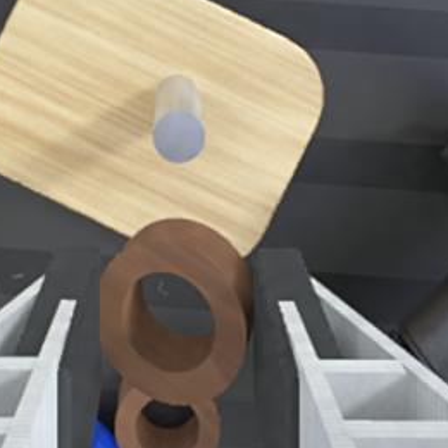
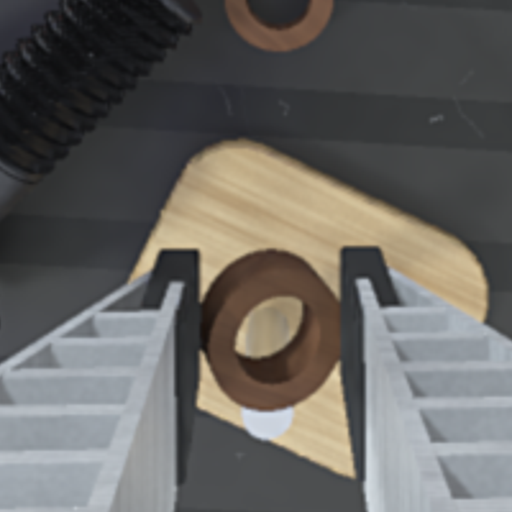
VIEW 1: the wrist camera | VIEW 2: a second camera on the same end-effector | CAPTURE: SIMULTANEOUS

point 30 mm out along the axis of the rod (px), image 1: [181, 224]
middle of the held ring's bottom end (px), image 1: [184, 290]
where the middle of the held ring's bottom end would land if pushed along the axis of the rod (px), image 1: [183, 263]
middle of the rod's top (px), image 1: [179, 137]
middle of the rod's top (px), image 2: [267, 413]
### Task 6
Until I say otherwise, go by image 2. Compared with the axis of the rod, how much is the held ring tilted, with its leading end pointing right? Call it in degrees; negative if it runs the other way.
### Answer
-17
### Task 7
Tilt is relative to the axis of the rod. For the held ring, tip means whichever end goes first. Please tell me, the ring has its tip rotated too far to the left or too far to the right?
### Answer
Too far to the left.
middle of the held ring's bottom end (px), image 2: [262, 315]
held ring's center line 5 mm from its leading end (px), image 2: [272, 330]
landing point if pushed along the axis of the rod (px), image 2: [263, 293]
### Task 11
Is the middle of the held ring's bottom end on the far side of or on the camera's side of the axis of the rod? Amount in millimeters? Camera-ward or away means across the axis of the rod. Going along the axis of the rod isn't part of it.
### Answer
19.0 mm to the camera's side
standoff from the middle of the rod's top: 7.7 mm
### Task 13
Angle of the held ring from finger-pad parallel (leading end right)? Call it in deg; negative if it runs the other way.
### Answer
-17
